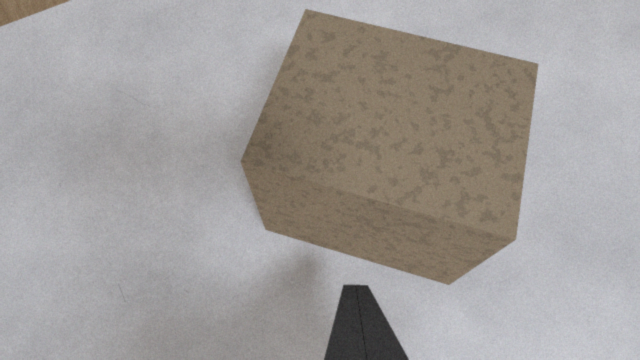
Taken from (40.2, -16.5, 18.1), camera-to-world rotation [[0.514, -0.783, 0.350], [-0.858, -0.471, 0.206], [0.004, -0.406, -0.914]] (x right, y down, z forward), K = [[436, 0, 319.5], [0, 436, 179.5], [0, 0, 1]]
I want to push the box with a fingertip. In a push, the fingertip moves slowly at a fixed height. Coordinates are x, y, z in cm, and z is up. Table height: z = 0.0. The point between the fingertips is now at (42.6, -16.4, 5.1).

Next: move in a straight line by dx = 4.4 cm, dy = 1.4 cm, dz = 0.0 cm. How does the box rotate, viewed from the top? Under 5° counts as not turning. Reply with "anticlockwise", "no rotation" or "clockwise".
no rotation

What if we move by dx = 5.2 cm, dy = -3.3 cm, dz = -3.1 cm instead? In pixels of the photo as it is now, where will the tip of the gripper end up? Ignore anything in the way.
(489, 234)

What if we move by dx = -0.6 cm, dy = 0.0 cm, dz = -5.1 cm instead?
(337, 331)

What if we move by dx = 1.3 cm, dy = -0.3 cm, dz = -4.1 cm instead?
(368, 287)

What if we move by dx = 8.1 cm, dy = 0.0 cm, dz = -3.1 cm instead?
(442, 140)

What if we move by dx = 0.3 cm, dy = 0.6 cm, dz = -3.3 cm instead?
(335, 295)

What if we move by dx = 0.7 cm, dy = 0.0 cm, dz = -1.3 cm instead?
(361, 284)
